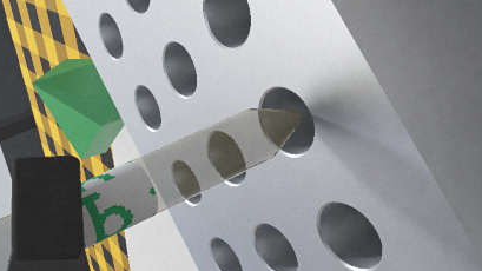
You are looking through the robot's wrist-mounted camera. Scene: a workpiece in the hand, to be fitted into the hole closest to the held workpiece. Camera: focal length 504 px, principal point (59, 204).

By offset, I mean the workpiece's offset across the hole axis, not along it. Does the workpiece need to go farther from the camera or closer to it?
Farther from the camera, by 5.0 mm.
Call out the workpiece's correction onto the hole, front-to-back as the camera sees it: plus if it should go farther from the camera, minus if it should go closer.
+5.0 mm
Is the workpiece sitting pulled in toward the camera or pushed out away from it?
Pulled in toward the camera, 5.0 mm.
